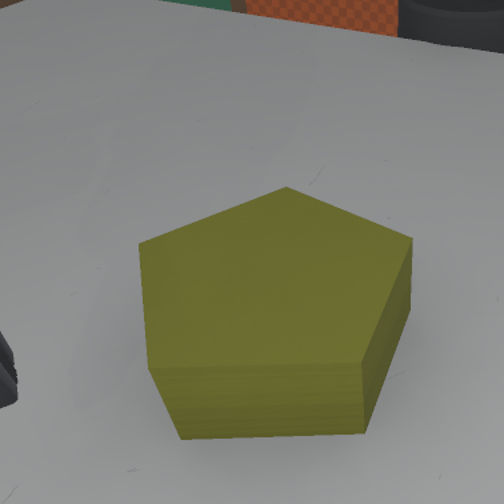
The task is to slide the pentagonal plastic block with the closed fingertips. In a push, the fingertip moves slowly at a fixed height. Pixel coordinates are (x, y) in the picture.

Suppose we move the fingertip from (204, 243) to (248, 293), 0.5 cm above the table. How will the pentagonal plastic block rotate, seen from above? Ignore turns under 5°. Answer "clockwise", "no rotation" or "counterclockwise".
no rotation
